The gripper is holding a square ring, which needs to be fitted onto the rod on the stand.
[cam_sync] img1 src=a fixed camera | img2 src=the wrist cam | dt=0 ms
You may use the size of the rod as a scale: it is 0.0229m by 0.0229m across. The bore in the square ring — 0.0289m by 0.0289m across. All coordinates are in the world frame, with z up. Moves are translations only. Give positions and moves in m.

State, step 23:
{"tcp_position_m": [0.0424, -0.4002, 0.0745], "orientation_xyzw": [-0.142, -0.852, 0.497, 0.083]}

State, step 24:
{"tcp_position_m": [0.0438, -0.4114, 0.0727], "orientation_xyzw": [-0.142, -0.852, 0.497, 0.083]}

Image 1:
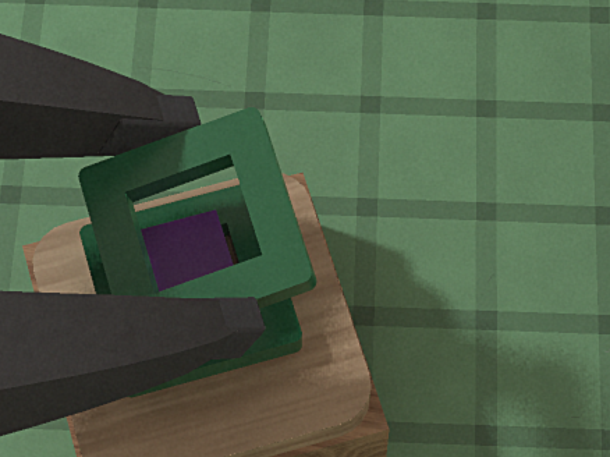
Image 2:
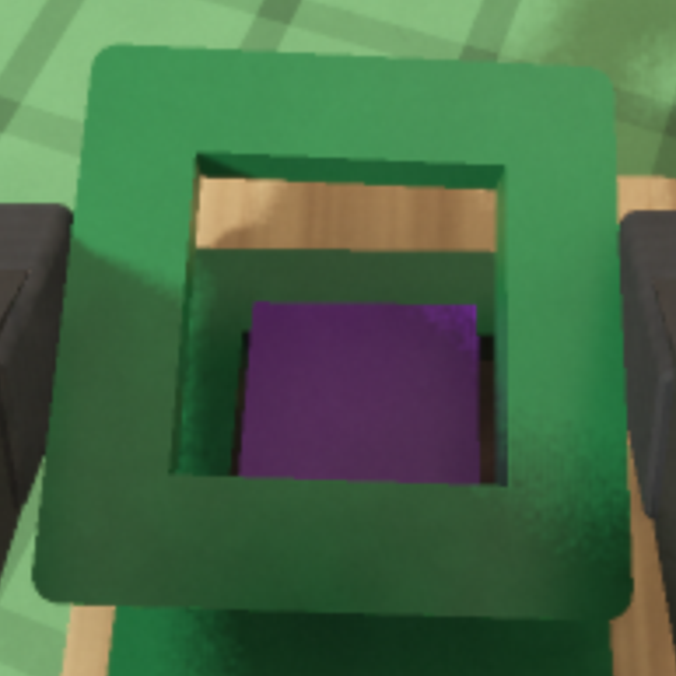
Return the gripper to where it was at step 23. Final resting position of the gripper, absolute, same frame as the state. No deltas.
[0.0424, -0.4002, 0.0745]

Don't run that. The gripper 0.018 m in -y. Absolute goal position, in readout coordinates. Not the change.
[0.0438, -0.4294, 0.0727]
